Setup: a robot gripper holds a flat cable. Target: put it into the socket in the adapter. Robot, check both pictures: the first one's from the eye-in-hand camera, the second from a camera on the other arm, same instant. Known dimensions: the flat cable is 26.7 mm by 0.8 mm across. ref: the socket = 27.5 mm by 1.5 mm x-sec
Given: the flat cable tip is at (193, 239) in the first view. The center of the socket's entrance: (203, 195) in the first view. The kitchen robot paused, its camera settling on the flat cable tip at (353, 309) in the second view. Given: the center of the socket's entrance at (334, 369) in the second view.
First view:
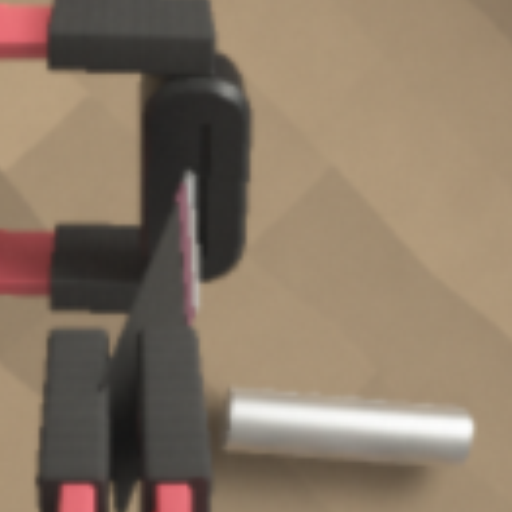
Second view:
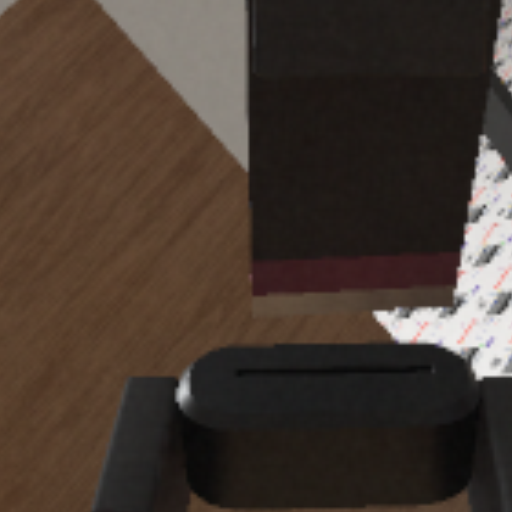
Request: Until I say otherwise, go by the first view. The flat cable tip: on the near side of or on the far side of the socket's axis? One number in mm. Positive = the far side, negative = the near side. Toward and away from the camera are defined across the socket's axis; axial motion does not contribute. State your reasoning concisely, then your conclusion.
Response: The first view: tip at (193, 239), socket at (203, 195)
The second view: tip at (353, 309), socket at (334, 369)
Let g be the gap along the axis, d the offset away from the first view's camera, and s the offset to the right in the first view
s ≈ -2.6 mm
In the first view it looks 7.3 mm out along the axis: 0.5 g + 0.87 d + 0.01 s = 7.3
In the second view it looks 7.9 mm out along the axis: 0.82 g + 0.1 d + 0.56 s = 7.9
Solving: g = 11.2 mm, d = 2.0 mm
=> 2.0
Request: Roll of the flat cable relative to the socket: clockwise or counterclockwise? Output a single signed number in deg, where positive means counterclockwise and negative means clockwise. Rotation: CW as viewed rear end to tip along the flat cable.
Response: 4
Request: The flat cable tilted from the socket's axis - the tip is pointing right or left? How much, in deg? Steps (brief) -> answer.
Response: Tip at (193, 239)
50 mm back along its center line: (118, 440)
If it were straight, that would be at (216, 440)
The difference has a component of 98.1 px left
At about 7.6 px/mm, that's 98.1 / 7.6 = 12.9 mm
Its rear end leans asin(12.9 / 50) = 15° that way, so its tip points right
=> Right, 15°
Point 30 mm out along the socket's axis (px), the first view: (217, 290)
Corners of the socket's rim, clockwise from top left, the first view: (201, 125), (210, 125), (205, 259), (196, 259)
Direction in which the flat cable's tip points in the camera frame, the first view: [0.25, -0.52, 0.82]
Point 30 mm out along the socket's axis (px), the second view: (334, 172)
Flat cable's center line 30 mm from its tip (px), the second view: (367, 124)
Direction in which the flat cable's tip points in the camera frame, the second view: [-0.04, 0.73, 0.69]
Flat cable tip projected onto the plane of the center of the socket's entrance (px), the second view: (352, 379)
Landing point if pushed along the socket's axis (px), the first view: (189, 206)
